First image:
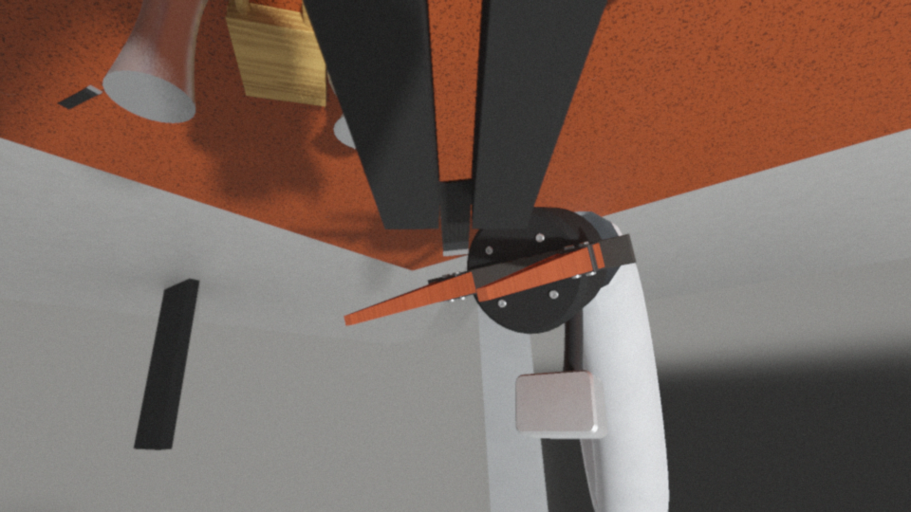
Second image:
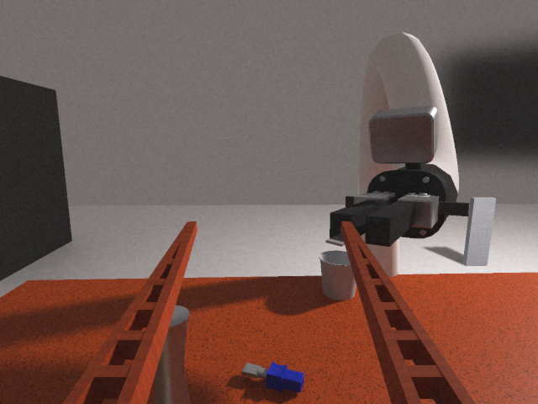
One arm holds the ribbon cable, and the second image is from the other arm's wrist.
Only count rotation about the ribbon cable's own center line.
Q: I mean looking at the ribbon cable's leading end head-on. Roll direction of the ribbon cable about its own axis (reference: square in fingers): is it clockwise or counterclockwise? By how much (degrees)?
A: Clockwise, 6 deg

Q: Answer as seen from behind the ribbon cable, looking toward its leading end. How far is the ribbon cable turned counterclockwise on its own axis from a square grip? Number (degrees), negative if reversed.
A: +6

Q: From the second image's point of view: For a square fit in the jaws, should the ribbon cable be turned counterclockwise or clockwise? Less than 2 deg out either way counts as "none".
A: Counterclockwise

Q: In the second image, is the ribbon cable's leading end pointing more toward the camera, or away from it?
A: Toward

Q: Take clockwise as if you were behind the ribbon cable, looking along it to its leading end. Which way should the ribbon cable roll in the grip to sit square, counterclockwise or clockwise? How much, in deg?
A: Clockwise, 6 deg
